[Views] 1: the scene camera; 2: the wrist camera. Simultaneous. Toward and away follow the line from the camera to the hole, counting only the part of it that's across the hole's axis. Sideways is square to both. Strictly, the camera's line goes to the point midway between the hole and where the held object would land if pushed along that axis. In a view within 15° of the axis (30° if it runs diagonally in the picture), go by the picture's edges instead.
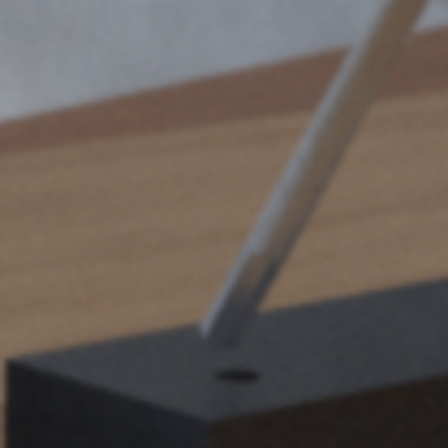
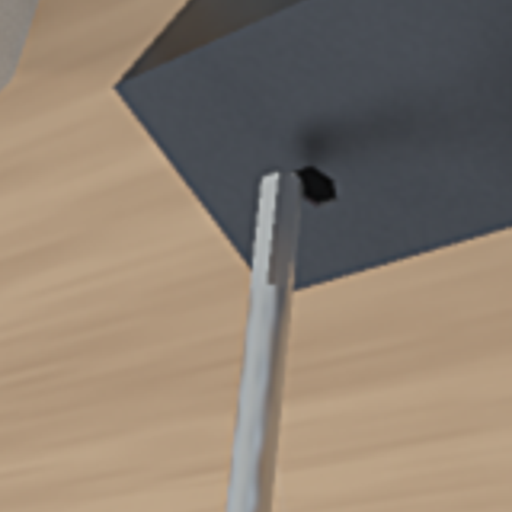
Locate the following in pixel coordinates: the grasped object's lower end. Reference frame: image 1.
[217, 339]
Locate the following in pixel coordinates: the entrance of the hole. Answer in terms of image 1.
[239, 375]
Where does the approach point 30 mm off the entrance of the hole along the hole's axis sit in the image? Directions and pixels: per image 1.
[257, 18]
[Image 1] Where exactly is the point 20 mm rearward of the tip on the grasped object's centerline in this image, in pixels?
[318, 156]
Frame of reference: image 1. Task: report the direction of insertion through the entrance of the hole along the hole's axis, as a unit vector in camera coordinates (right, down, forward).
[-0.01, 0.97, 0.23]
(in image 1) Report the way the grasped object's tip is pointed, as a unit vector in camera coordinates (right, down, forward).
[-0.31, 0.75, 0.58]
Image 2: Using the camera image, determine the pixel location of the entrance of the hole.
[314, 186]
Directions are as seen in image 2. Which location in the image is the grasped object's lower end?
[283, 180]
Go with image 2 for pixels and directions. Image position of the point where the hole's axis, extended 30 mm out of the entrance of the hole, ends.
[138, 433]
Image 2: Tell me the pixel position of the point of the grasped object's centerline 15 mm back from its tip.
[265, 352]
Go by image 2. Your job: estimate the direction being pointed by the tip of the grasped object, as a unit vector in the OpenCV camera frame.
[0.12, -0.93, 0.35]
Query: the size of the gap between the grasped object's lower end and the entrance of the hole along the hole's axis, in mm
3
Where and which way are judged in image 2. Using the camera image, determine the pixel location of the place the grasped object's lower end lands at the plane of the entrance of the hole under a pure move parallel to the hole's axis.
[296, 161]
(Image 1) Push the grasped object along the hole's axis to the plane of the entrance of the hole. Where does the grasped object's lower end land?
[216, 368]
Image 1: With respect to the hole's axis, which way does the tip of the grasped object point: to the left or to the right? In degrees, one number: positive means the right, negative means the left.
-21
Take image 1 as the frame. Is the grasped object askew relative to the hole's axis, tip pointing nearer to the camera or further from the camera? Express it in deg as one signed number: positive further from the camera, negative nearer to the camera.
22
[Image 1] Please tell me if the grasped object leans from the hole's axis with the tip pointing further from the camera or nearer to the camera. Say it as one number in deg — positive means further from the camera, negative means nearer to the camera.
22
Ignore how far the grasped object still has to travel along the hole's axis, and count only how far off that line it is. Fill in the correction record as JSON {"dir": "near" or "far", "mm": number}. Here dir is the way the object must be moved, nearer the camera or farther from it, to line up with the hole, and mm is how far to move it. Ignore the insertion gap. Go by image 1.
{"dir": "near", "mm": 2}
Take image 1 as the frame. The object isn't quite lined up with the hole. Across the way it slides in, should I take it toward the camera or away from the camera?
toward
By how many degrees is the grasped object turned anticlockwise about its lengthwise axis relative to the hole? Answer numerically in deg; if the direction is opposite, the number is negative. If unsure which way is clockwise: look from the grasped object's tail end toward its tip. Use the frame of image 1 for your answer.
-3
